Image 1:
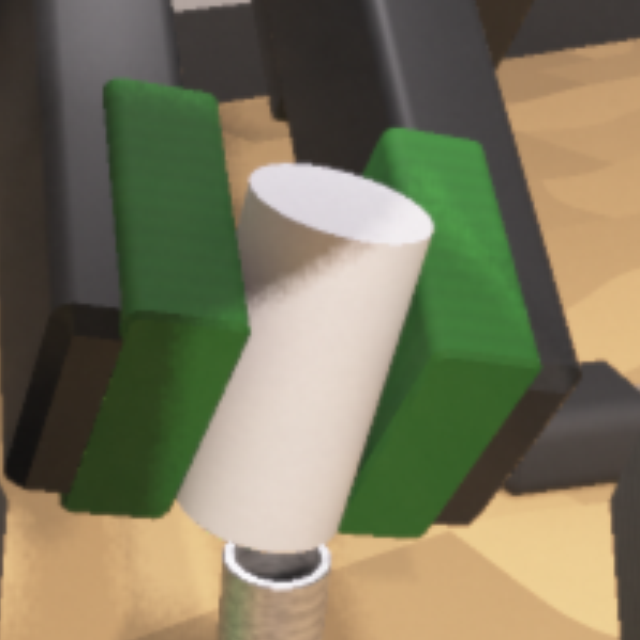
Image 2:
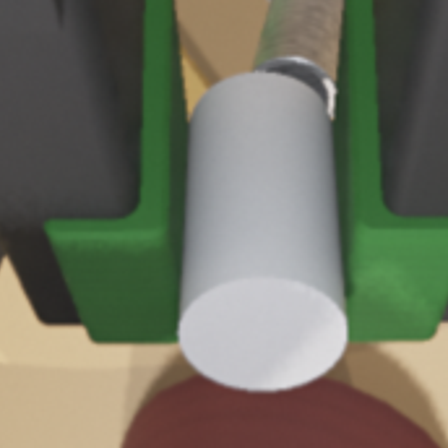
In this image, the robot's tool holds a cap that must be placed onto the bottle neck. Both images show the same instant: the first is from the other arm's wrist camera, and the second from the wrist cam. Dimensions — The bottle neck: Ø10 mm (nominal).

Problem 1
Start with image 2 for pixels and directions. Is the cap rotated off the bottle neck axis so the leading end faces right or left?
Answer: left

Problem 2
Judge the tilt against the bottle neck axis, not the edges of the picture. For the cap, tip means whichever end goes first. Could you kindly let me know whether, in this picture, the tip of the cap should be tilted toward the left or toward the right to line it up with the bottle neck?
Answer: The tip should be tilted toward the right.

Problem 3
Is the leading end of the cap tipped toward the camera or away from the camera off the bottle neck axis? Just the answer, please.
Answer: away

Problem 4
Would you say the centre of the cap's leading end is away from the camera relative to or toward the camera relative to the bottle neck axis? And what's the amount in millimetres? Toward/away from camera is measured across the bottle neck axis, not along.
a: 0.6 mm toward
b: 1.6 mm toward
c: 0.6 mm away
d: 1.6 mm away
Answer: c

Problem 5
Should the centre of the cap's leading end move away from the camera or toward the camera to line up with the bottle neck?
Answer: toward
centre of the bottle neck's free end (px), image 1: (277, 555)
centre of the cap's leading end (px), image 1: (256, 506)
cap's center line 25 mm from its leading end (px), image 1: (329, 247)
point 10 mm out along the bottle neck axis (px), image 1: (285, 463)
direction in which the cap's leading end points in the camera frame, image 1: [-0.25, 0.81, 0.53]
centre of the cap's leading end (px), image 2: (260, 129)
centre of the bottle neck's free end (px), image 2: (292, 96)
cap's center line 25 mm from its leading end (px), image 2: (262, 304)
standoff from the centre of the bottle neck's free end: 5.7 mm
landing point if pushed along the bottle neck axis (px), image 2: (269, 95)
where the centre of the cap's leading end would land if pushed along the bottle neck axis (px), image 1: (252, 558)
